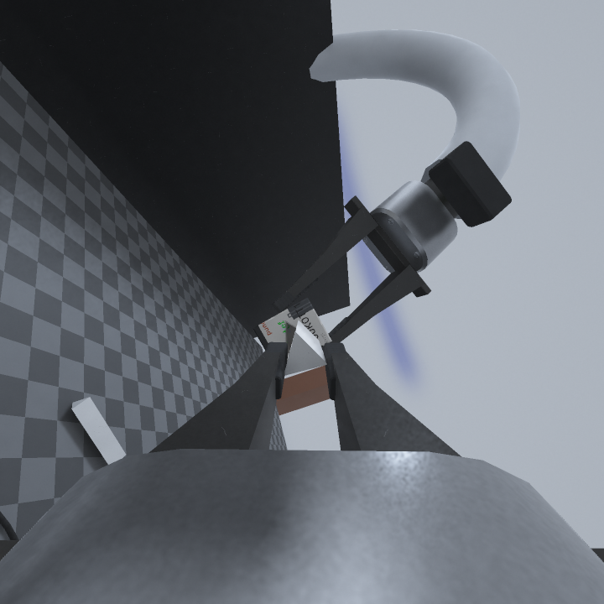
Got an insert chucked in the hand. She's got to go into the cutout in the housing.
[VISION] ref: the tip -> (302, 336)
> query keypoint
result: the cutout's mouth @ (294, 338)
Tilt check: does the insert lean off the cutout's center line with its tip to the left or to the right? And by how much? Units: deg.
left, 1°
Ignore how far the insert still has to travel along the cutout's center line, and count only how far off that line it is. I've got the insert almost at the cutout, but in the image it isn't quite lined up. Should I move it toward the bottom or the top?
bottom
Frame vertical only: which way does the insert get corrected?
Toward the bottom
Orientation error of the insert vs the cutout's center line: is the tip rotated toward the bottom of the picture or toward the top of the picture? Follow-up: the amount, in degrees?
0°
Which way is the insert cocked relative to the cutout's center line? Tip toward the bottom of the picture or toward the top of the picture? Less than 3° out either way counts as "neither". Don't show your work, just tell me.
neither
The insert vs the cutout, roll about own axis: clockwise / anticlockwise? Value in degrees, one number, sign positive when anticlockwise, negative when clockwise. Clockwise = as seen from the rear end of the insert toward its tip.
-15
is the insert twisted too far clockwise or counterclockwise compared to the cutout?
clockwise
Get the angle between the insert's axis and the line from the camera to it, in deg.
6°
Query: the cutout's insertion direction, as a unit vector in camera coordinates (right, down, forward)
[0.01, -0.03, 1.00]
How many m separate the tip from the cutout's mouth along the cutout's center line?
Can't tell exactly from nearly end-on: about 0.000 to 0.018 m. A side view would help.
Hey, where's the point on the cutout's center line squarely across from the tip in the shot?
(294, 340)
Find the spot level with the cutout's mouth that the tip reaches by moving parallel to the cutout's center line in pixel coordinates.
(302, 334)
